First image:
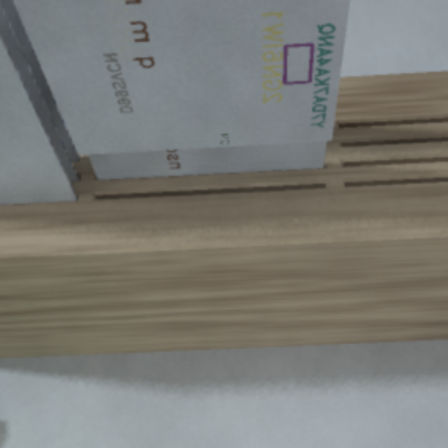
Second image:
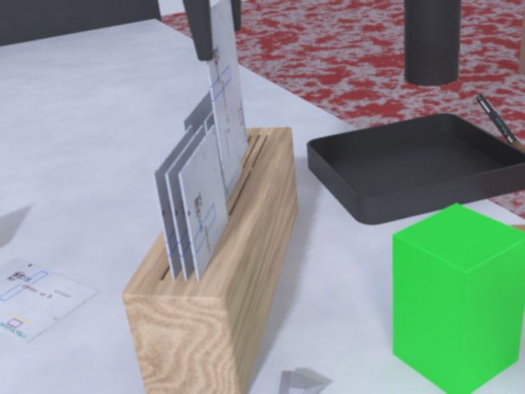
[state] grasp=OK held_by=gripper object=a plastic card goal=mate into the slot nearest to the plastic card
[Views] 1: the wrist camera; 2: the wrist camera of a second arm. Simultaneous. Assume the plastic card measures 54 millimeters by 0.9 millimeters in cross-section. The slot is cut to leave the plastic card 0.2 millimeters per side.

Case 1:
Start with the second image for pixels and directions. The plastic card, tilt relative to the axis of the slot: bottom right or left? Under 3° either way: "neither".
neither

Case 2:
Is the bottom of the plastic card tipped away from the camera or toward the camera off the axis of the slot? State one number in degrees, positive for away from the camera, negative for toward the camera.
0

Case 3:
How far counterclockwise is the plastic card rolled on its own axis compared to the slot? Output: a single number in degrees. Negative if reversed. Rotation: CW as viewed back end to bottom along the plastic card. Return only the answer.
0
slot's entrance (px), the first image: (209,190)
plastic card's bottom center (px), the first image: (204,146)
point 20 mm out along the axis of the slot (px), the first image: (201,132)
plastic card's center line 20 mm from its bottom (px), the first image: (193,75)
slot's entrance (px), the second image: (240,191)
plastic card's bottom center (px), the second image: (237,166)
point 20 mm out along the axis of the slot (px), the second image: (236,158)
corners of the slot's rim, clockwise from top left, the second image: (248,171), (251,171), (230,214), (228,214)
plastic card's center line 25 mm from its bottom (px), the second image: (231,123)
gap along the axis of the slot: 15.3 mm
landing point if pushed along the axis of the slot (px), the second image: (240,191)
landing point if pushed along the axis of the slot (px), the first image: (210,189)

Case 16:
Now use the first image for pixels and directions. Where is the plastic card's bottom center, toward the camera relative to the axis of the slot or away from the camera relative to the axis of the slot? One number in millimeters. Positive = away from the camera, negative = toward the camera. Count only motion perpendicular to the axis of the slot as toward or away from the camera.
0.0
